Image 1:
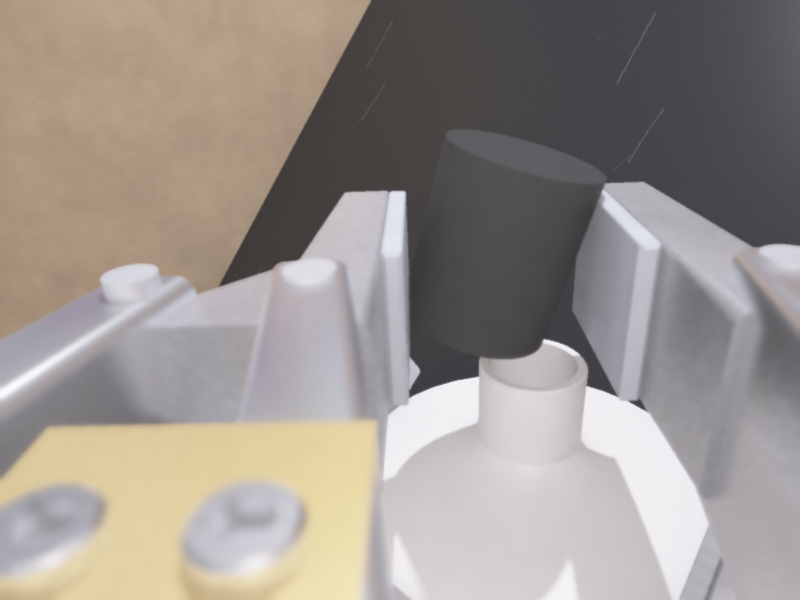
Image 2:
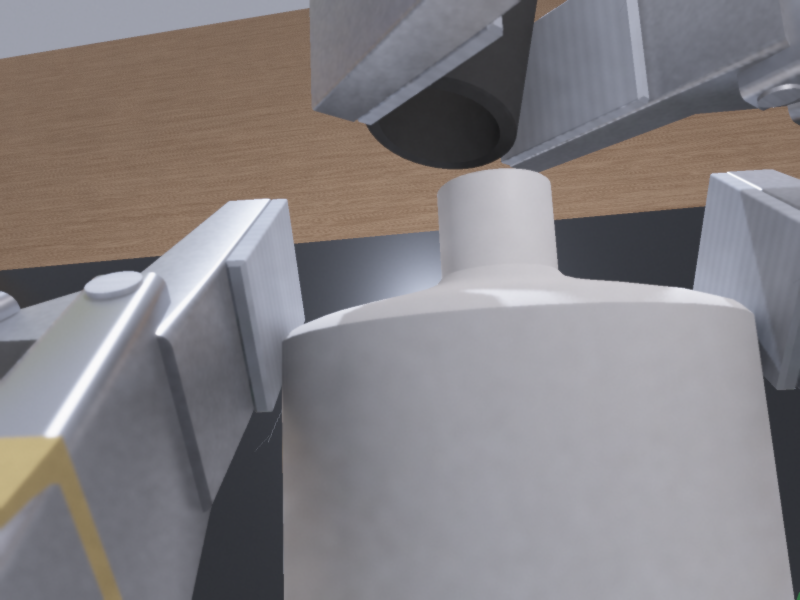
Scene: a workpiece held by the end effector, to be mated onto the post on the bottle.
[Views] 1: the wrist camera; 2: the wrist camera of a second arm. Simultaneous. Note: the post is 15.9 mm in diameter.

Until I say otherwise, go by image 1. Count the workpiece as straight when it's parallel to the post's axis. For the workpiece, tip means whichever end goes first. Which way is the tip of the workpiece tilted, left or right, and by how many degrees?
Left, 16 degrees
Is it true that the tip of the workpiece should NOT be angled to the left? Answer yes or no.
yes
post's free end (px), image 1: [532, 362]
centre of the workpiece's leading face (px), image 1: [471, 319]
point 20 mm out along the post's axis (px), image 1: [540, 235]
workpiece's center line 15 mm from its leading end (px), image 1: [502, 224]
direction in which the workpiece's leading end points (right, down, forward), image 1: [-0.23, 0.87, 0.44]
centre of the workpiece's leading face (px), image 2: [438, 129]
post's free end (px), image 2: [493, 188]
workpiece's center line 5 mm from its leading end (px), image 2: [444, 98]
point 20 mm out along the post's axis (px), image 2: [483, 59]
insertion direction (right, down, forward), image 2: [0.04, 0.98, -0.17]
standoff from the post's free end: 7.1 mm
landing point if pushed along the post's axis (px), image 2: [441, 178]
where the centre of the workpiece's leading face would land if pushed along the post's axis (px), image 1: [471, 361]
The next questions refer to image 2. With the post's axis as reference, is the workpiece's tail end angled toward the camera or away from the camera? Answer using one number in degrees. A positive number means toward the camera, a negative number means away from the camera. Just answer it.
-10
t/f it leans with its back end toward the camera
false
